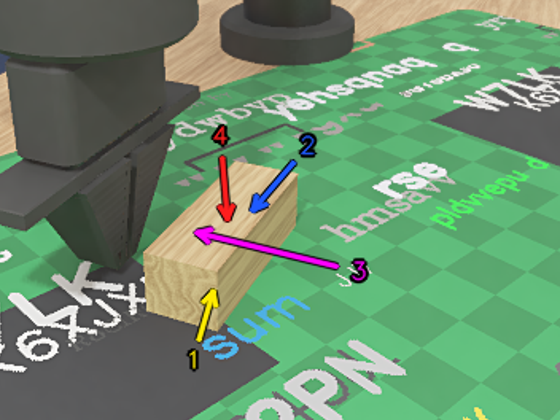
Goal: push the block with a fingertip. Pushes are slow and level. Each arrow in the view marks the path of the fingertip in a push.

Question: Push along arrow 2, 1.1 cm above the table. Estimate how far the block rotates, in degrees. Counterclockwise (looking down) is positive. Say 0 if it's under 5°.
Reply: 0
